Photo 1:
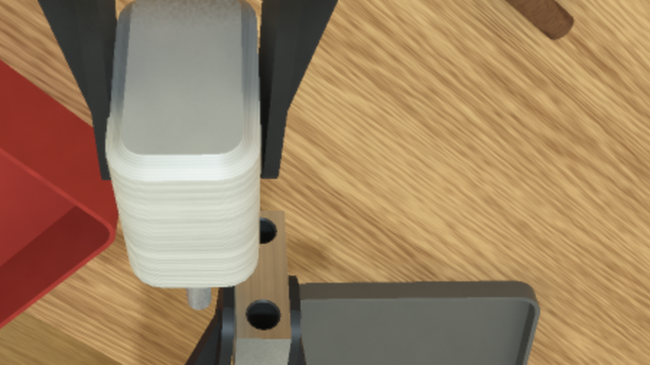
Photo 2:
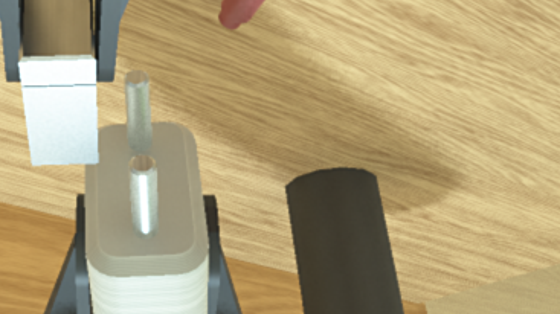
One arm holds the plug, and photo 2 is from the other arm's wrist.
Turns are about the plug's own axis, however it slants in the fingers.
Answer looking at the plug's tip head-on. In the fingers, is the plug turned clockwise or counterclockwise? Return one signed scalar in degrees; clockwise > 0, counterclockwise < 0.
-2
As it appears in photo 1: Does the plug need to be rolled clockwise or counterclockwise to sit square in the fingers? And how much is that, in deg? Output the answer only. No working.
2° counterclockwise
